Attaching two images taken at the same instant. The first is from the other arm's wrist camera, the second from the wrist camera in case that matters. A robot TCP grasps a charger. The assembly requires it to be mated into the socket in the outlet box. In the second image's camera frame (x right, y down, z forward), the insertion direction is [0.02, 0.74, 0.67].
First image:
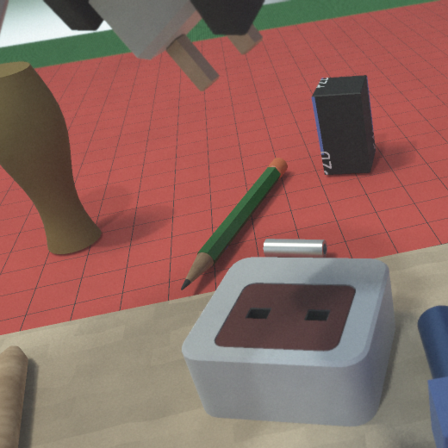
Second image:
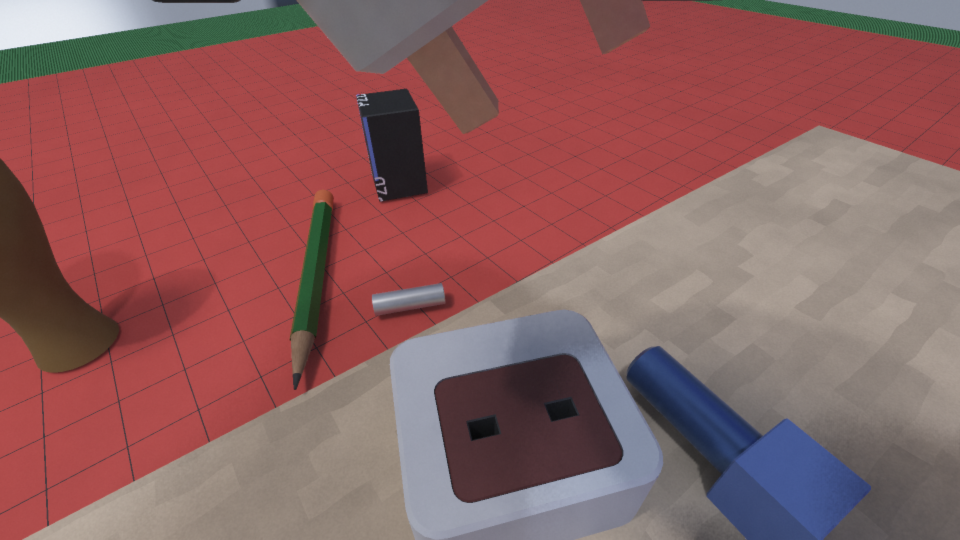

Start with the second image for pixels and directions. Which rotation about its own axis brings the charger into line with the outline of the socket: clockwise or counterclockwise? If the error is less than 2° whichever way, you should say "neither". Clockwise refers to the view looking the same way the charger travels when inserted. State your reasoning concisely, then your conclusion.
Across its leading end, its midline runs from (465, 129) to (647, 24)
Matched to the socket, that would run from (467, 142) to (636, 15)
So it's rolled about 16° clockwise
So: Counterclockwise

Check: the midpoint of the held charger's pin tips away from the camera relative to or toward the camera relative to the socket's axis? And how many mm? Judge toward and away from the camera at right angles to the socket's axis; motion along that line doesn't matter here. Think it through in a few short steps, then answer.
The second image: leading end at (548, 81), socket at (523, 418)
The first image: leading end at (231, 67), socket at (287, 314)
Let g be the gap along the axis, d the offset away from the second image's camera, and s the offset to the right in the second image
s ≈ -1.0 mm
In the second image it looks 45.4 mm out along the axis: 0.5 g + 0.87 d + 0.01 s = 45.4
In the first image it looks 70.2 mm out along the axis: 0.79 g + 0.42 d - 0.46 s = 70.2
Solving: g = 87.2 mm, d = 2.1 mm
So: Away, 2.1 mm

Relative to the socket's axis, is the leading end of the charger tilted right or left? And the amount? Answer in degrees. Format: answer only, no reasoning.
Right, 30°

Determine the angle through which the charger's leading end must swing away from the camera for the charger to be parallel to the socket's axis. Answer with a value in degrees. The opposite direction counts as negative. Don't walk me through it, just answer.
-11
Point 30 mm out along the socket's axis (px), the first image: (270, 243)
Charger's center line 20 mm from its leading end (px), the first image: (180, 4)
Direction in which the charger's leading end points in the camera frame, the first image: [0.60, 0.73, 0.33]
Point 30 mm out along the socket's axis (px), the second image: (529, 348)
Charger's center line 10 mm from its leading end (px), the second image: (513, 16)
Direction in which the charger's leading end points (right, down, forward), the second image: [0.54, 0.57, 0.62]
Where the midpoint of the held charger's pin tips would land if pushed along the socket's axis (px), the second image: (520, 409)
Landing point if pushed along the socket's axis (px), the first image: (289, 309)
